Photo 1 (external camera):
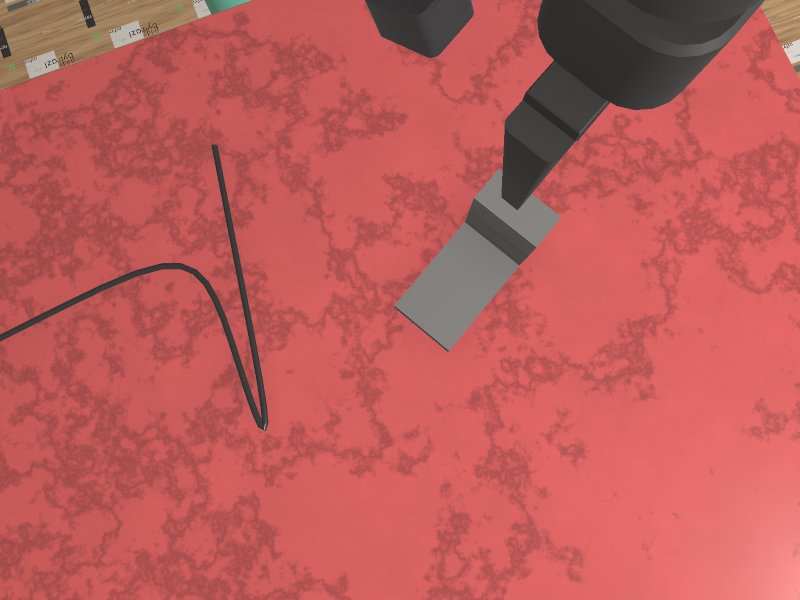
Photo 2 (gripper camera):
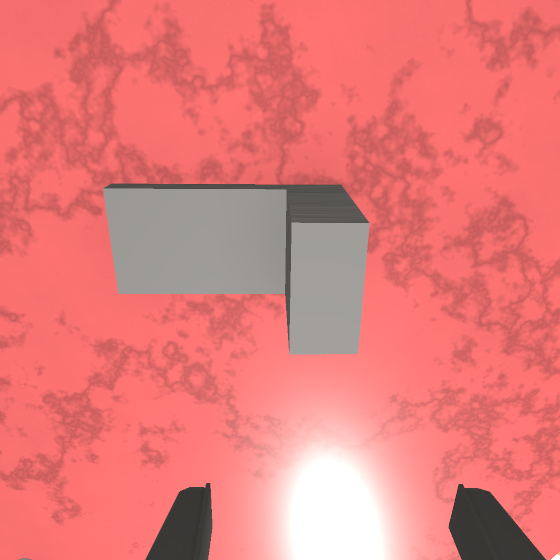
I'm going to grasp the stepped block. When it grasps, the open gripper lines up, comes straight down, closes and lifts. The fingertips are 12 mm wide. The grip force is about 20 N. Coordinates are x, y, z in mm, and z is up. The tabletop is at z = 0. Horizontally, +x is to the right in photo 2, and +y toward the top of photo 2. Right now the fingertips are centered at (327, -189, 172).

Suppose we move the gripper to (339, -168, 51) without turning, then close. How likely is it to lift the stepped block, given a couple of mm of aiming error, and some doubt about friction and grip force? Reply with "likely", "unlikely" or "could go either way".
likely
